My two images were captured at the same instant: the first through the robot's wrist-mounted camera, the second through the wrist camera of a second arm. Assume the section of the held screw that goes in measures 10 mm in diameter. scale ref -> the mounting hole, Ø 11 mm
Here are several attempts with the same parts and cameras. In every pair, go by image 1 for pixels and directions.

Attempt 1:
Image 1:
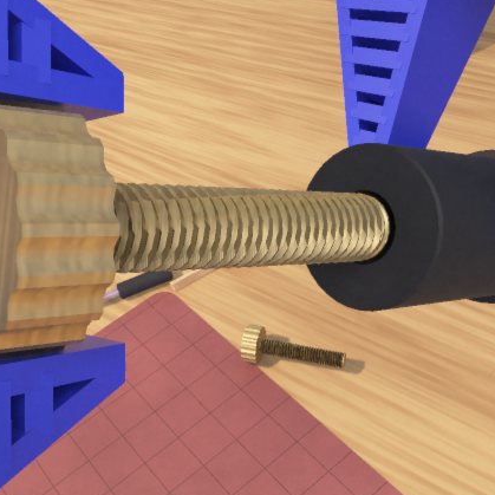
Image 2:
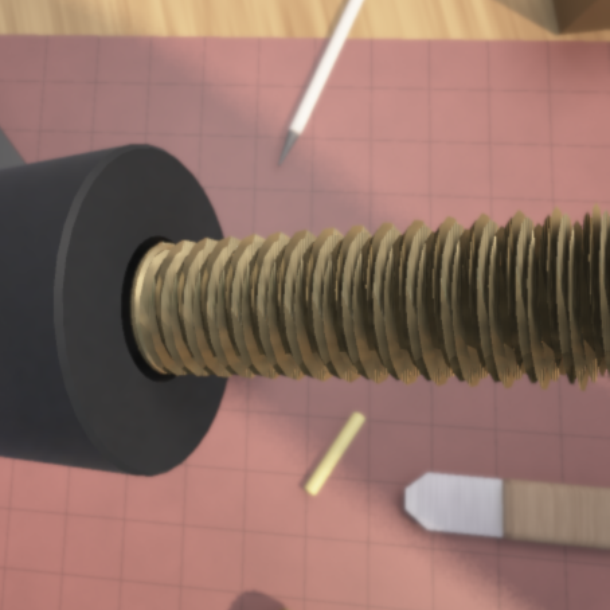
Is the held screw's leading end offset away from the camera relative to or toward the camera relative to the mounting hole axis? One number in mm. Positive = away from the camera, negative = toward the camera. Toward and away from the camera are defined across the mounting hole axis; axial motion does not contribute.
0.0
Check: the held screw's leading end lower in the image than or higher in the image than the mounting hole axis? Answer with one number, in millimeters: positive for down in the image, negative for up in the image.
0.0
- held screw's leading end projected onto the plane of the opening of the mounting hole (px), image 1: (362, 227)

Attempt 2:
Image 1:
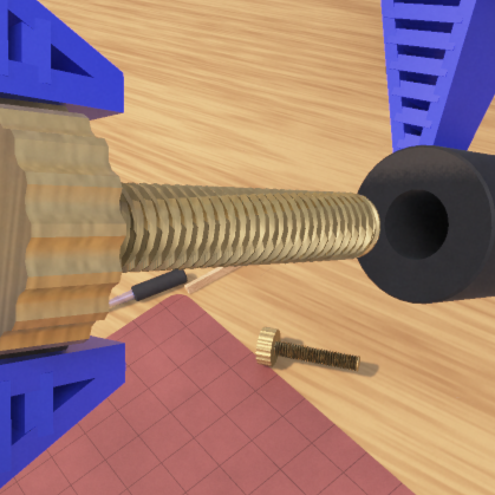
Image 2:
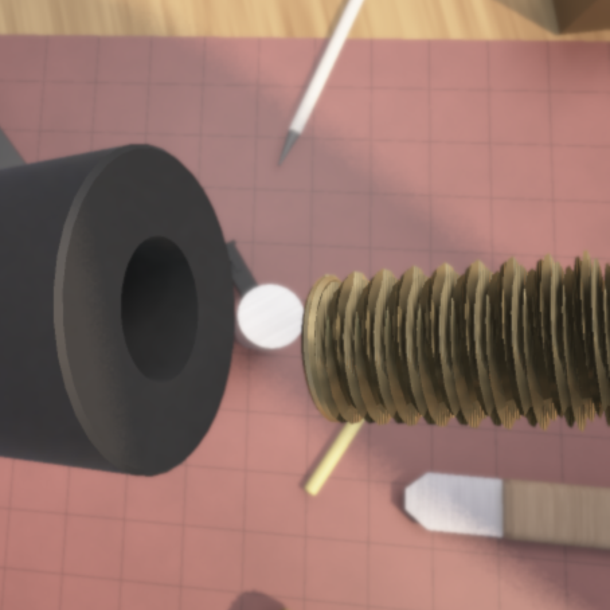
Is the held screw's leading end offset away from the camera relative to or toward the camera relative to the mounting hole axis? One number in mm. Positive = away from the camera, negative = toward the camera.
3.1
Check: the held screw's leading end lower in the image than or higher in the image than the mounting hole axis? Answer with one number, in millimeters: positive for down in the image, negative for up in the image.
0.4
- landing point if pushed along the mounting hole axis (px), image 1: (397, 226)

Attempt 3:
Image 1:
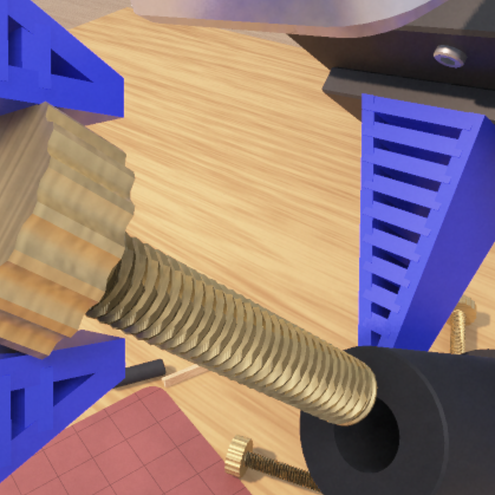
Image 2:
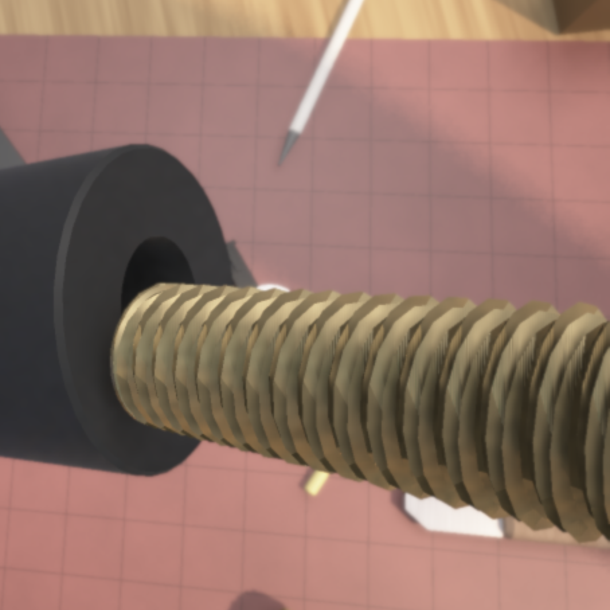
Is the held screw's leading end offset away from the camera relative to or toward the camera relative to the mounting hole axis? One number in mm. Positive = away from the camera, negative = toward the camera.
0.5
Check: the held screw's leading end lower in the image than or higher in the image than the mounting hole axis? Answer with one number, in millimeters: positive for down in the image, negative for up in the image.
-5.6
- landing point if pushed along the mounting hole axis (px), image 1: (359, 392)
